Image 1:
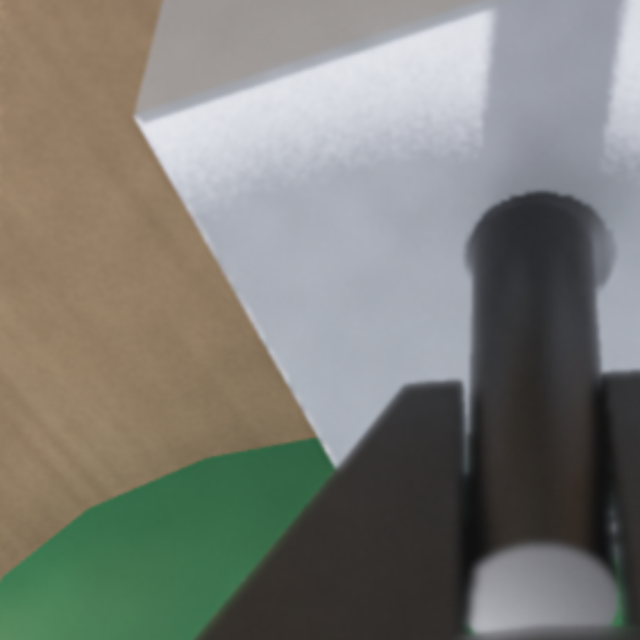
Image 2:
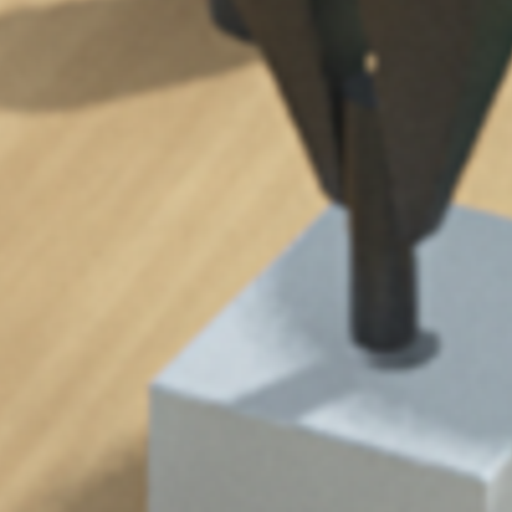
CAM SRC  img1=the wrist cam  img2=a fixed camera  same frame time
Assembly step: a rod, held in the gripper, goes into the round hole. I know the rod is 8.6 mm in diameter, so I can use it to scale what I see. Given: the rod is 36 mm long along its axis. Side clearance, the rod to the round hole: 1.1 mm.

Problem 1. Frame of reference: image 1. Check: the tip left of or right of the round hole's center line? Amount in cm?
left, 0.05 cm

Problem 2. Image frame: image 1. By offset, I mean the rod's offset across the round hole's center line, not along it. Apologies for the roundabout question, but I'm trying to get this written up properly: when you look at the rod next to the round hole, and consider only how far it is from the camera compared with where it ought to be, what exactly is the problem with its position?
It's too close to the camera

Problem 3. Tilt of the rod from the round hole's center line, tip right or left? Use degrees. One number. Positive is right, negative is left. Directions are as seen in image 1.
1.3

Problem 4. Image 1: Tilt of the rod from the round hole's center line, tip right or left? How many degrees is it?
right, 1.3°

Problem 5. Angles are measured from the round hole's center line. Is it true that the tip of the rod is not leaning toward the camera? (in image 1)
Yes

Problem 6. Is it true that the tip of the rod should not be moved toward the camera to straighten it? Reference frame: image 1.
No

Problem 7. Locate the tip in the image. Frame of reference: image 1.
[533, 255]

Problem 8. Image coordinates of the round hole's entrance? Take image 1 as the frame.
[539, 255]

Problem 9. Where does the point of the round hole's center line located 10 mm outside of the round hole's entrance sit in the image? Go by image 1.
[545, 339]

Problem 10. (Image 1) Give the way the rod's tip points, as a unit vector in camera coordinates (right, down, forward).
[-0.01, -0.66, 0.75]

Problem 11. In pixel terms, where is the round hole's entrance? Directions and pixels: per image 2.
[395, 346]

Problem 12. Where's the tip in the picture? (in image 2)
[384, 332]

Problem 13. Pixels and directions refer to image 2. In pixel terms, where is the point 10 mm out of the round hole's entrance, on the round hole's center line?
[395, 276]

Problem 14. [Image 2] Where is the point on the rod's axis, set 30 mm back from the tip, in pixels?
[380, 127]

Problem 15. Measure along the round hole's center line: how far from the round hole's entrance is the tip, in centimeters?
0.34 cm

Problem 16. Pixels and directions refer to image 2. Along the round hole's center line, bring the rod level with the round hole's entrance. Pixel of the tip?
[384, 356]

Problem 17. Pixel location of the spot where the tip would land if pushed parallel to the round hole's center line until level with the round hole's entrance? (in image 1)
[531, 227]
